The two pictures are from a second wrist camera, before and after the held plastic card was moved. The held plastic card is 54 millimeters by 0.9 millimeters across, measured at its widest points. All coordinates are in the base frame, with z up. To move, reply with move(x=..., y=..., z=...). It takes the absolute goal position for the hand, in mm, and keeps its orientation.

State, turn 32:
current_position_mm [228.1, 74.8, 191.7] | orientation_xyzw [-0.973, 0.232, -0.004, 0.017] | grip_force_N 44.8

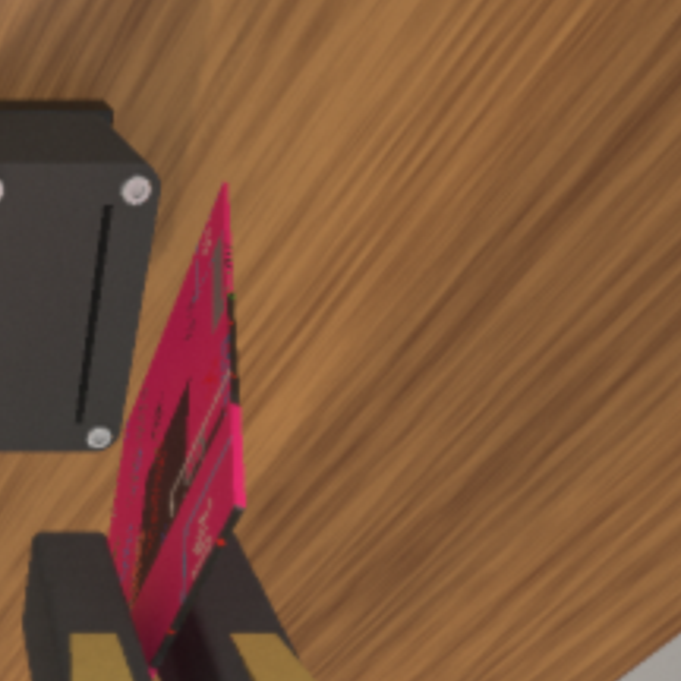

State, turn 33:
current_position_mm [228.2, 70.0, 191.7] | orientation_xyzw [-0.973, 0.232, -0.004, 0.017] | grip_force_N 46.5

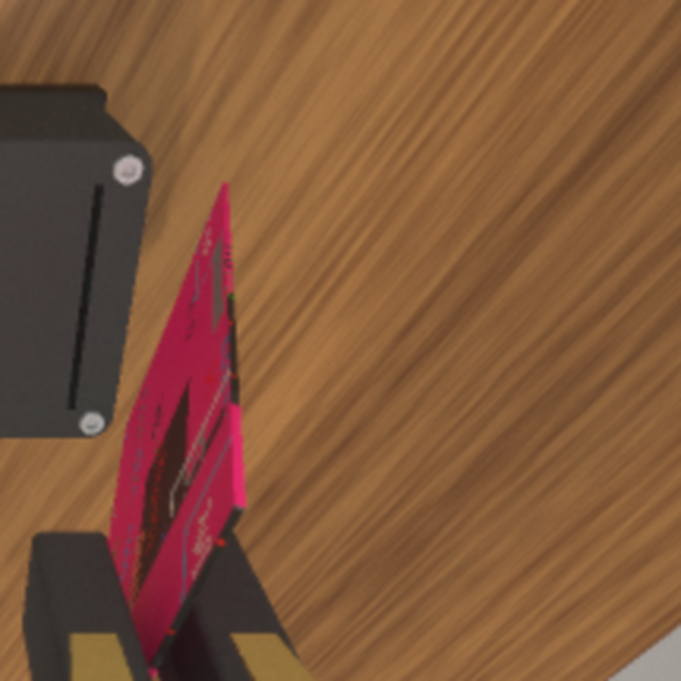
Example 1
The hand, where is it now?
[228.2, 70.0, 191.7]
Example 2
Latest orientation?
[-0.973, 0.232, -0.004, 0.017]
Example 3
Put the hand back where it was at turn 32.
move(x=228.1, y=74.8, z=191.7)
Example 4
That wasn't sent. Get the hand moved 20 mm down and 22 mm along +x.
move(x=250.2, y=70.0, z=171.7)
